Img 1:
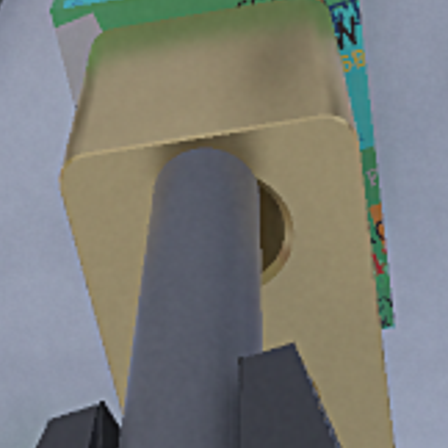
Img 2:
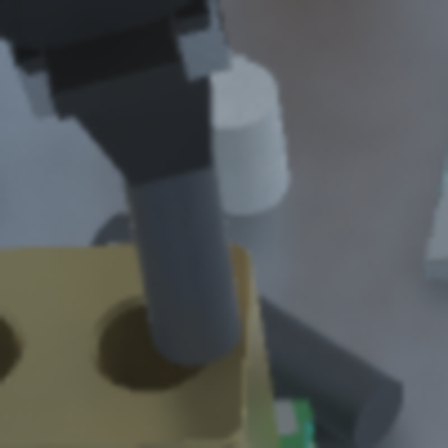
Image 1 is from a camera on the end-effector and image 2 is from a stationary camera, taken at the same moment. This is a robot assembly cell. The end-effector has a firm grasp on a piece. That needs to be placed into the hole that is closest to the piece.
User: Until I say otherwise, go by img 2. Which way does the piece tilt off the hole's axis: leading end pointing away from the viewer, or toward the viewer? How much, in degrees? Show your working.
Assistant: If it were straight, the piece would be seen about 40° from end-on
It's seen about 41° from end-on
Its back end leans 41 - 40 = 1° away from the viewer, so its leading end points toward the viewer
Answer: 1° toward
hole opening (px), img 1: (221, 235)
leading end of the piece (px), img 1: (206, 196)
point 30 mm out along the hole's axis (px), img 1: (221, 336)
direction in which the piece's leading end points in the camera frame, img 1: [0.03, -0.56, 0.83]
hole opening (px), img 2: (152, 342)
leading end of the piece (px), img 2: (196, 330)
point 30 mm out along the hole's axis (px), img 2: (131, 238)
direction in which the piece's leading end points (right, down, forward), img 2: [0.03, 0.48, 0.88]
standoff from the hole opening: 2.1 mm
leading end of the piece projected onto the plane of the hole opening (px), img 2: (197, 337)
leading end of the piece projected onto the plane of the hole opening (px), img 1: (206, 190)
